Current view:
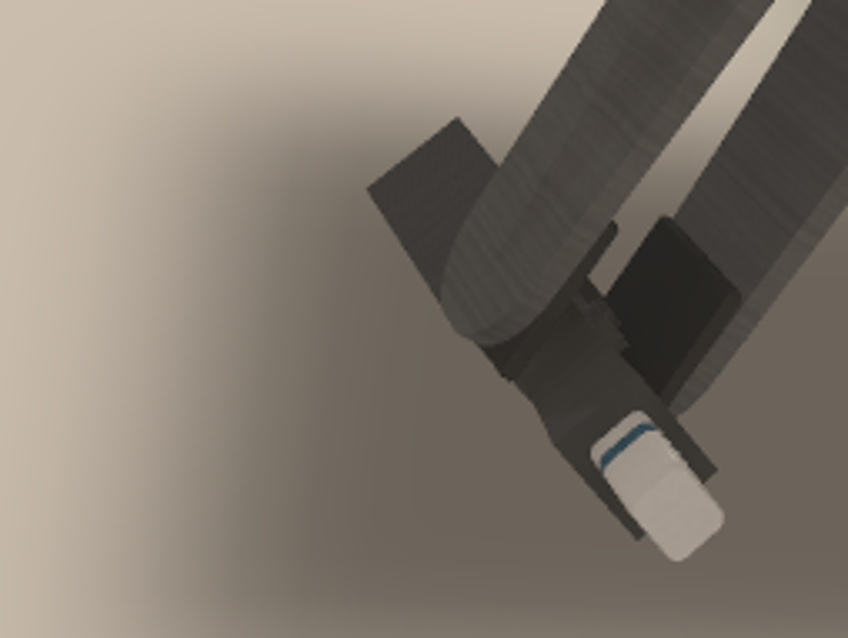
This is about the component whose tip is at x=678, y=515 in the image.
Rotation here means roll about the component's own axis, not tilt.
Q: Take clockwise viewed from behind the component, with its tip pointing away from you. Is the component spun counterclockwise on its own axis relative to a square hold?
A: yes
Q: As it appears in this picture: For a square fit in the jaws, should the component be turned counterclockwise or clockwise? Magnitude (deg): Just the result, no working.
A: counterclockwise, 19°
